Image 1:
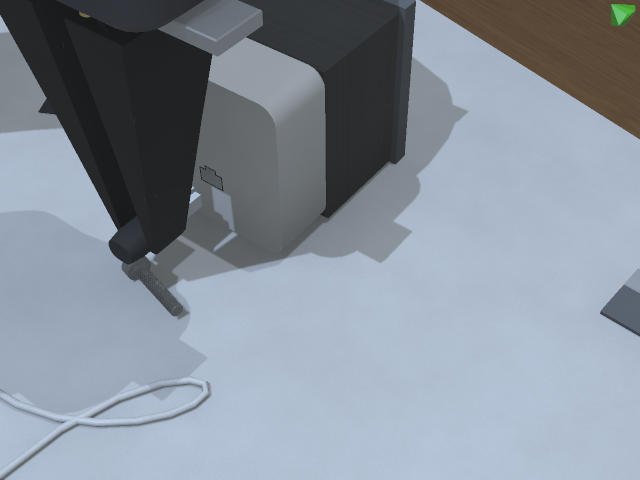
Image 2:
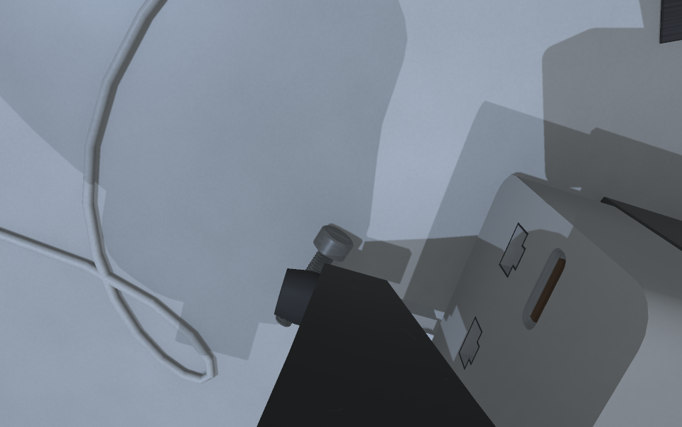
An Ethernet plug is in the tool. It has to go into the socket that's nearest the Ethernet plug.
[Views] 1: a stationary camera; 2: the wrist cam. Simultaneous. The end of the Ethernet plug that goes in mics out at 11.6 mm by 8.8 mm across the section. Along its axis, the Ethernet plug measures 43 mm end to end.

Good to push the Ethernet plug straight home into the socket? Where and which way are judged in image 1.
Yes. It's lined up and straight, so guide it straight in.
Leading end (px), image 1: (191, 194)
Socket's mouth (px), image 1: (211, 178)
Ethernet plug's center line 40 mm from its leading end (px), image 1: (124, 248)
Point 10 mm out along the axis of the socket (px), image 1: (195, 191)
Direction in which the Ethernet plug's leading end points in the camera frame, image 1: [0.60, -0.58, 0.55]
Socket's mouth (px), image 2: (470, 342)
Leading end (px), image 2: (428, 331)
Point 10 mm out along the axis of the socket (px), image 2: (436, 333)
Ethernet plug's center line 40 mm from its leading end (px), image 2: (289, 293)
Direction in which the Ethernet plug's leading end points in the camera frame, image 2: [0.95, 0.28, 0.10]
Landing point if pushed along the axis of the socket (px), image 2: (470, 342)
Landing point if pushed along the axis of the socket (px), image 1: (211, 178)

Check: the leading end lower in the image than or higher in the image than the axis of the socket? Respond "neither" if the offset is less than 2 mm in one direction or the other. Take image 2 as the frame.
neither
